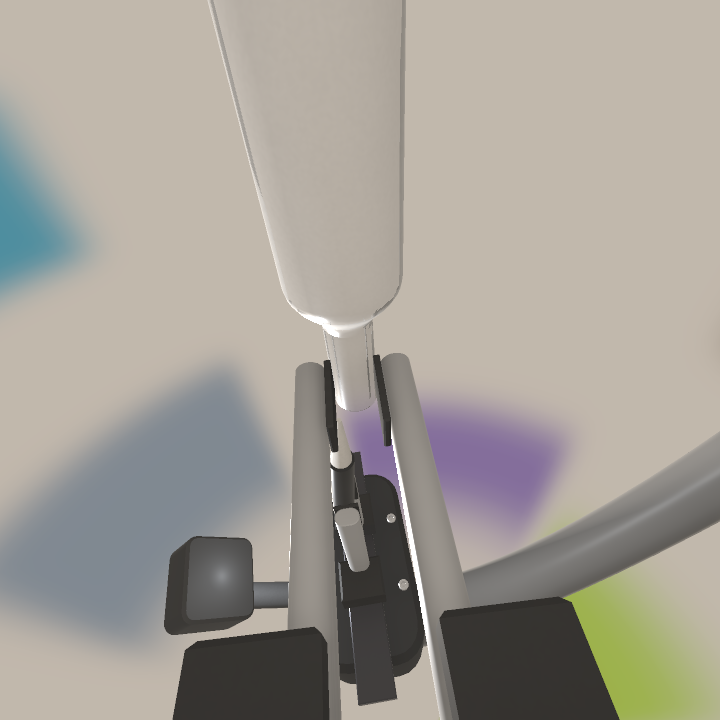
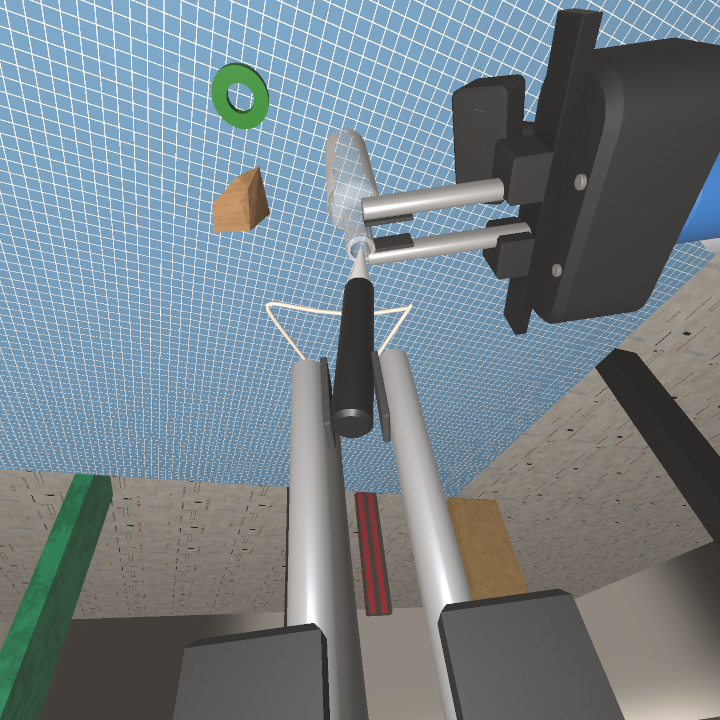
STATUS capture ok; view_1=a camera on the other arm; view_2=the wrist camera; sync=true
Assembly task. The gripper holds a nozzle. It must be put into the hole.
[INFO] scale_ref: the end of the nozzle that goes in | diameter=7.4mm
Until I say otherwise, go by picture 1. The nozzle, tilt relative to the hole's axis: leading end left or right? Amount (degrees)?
4° right

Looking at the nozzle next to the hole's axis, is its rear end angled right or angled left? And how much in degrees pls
4° left

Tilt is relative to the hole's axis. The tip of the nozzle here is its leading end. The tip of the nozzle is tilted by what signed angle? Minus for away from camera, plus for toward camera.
+6°

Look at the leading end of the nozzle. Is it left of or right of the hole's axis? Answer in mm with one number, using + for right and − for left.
-5.7
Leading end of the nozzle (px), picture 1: [338, 420]
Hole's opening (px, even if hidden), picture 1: [356, 395]
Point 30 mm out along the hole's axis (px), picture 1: [363, 453]
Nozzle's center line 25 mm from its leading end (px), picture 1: [341, 457]
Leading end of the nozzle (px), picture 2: [361, 250]
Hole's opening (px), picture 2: [360, 250]
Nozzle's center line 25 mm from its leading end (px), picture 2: [359, 288]
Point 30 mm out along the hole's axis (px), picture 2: [368, 297]
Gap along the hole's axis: 10.2 mm
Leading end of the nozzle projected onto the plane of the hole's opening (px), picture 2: [359, 236]
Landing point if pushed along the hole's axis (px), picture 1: [334, 397]
